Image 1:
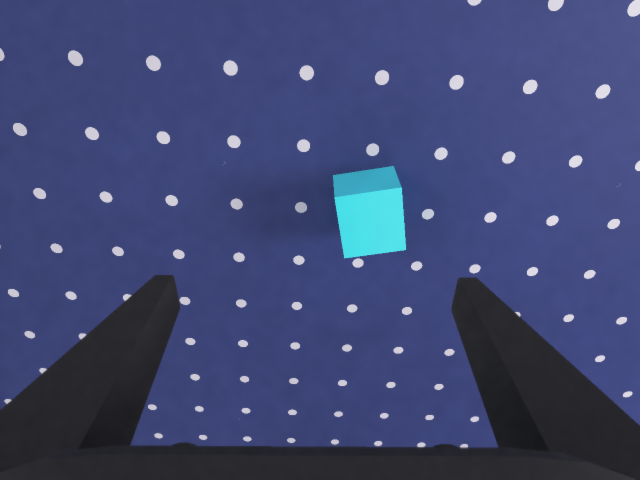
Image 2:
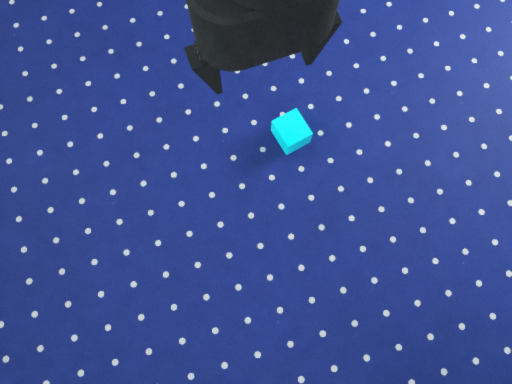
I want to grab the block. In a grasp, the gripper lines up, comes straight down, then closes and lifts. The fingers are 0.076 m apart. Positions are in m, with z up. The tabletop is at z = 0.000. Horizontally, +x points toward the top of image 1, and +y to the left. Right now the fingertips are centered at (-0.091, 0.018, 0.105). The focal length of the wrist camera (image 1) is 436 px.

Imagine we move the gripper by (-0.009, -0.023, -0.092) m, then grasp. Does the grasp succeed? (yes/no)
yes
